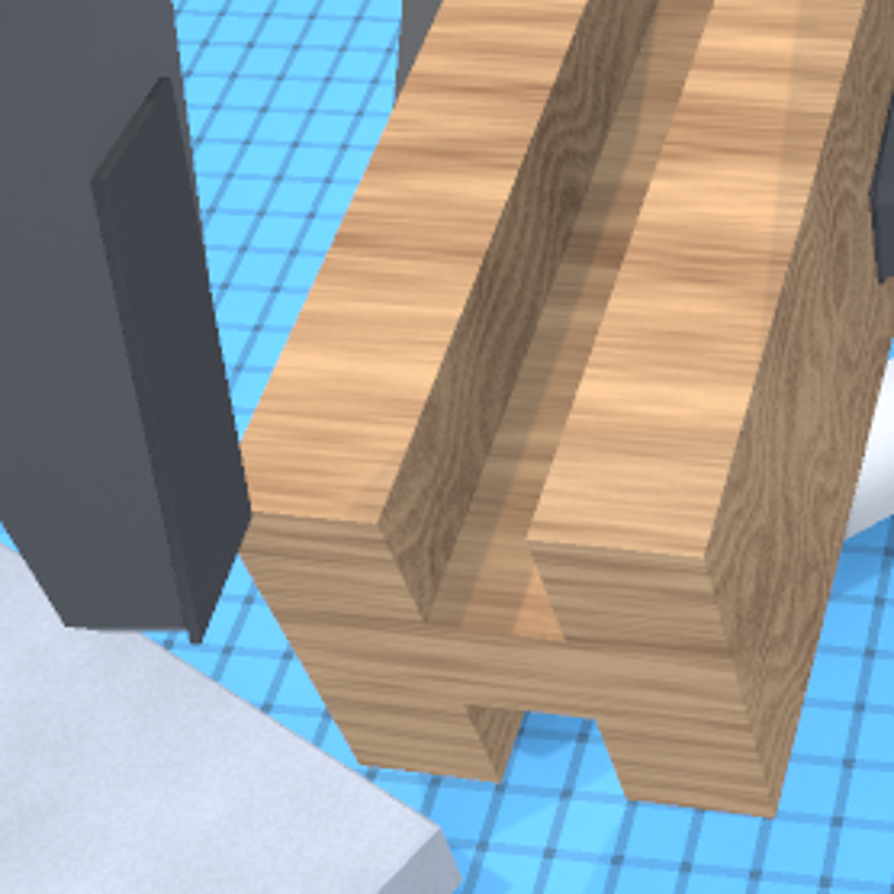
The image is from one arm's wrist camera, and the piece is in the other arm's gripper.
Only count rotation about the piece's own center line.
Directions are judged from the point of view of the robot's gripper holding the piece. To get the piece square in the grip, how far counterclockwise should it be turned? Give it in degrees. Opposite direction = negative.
2
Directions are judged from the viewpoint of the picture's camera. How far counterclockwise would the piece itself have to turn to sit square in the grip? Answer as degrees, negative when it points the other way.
-2
